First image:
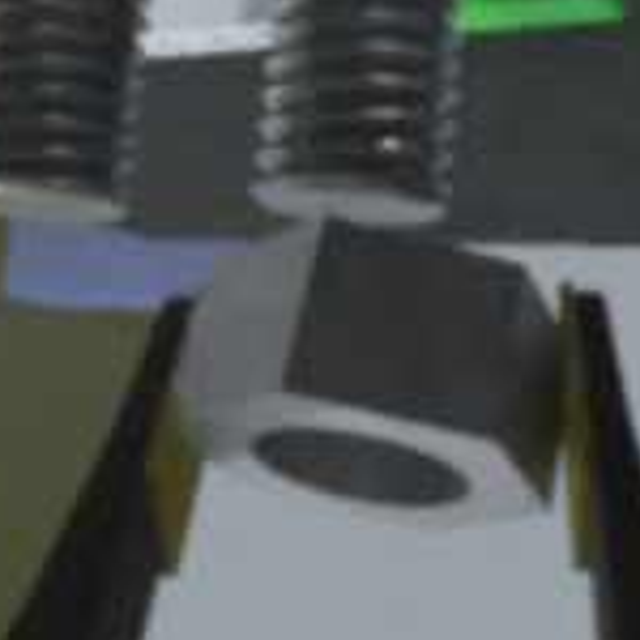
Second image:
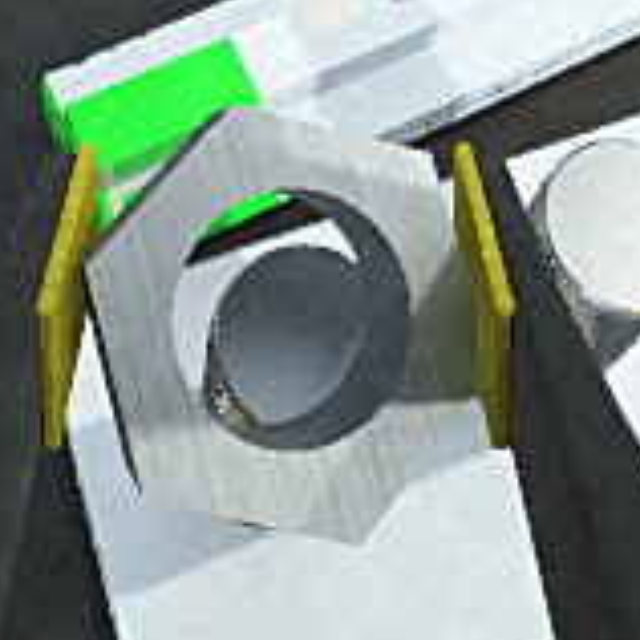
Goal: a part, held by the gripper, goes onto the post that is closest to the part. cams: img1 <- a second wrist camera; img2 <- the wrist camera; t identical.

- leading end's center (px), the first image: (397, 303)
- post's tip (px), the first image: (350, 208)
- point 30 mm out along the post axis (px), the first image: (316, 602)
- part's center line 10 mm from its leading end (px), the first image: (370, 423)
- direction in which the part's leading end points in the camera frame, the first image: [0.16, -0.84, 0.51]
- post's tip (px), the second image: (306, 337)
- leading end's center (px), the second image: (260, 305)
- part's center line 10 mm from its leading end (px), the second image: (284, 313)
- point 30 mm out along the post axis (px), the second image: (348, 216)
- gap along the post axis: 7 mm
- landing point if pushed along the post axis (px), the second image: (254, 330)
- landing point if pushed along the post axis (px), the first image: (404, 213)
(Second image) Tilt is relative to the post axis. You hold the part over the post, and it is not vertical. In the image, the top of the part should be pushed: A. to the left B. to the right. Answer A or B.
A
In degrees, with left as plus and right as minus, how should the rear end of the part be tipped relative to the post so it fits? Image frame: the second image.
+6°
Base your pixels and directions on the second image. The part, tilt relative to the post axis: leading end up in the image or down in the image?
up
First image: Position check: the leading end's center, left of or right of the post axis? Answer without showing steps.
right
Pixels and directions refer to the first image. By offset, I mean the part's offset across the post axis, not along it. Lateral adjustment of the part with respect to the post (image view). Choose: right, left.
Left
